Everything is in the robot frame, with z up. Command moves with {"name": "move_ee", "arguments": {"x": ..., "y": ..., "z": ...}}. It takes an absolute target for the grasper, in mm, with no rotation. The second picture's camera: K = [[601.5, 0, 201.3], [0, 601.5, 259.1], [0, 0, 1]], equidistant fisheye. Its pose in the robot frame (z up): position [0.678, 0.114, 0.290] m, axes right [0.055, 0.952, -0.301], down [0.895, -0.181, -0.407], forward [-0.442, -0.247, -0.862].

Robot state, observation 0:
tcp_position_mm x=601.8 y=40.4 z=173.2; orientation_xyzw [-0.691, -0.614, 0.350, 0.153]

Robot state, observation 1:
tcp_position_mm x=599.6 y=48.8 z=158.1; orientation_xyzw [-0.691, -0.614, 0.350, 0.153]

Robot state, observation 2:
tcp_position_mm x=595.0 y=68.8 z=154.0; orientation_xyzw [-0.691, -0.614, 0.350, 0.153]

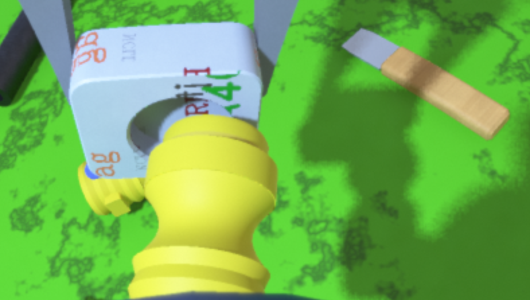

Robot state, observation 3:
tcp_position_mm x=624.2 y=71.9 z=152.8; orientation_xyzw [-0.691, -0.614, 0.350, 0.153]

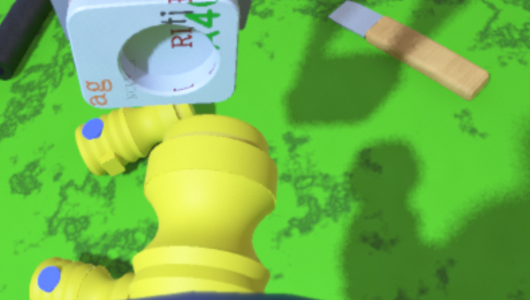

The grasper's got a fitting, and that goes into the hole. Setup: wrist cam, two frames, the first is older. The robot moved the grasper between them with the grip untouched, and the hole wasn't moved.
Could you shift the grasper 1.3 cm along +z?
{"name": "move_ee", "arguments": {"x": 624.2, "y": 71.9, "z": 165.8}}
